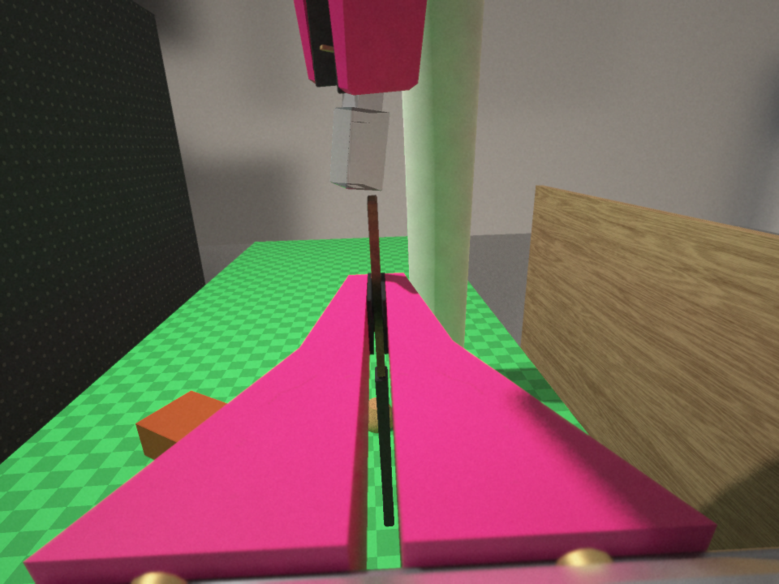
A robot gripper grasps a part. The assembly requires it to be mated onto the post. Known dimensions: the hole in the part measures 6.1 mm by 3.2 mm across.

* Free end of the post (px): (372, 198)
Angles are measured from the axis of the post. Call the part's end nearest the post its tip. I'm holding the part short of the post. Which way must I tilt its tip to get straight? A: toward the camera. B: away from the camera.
B
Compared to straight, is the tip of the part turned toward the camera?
Yes
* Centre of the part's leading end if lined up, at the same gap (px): (371, 186)
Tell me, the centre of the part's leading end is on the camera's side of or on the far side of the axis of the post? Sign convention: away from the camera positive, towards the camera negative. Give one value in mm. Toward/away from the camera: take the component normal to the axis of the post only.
0.6
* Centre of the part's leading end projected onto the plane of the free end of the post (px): (356, 198)
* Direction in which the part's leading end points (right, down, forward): [-0.11, 0.93, 0.35]
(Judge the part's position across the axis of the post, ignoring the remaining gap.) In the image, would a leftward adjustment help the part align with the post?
No
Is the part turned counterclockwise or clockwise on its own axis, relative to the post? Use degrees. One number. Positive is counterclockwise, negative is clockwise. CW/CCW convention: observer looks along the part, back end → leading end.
24
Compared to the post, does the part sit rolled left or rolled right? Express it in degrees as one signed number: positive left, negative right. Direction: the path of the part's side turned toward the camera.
-24
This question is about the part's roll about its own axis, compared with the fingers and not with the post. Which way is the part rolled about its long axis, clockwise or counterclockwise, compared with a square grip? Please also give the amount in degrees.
Clockwise, 1°
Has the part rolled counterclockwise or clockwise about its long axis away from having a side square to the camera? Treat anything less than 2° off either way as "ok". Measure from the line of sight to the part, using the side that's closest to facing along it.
Counterclockwise
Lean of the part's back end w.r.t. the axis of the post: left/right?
Right
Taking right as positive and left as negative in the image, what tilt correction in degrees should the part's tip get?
9°
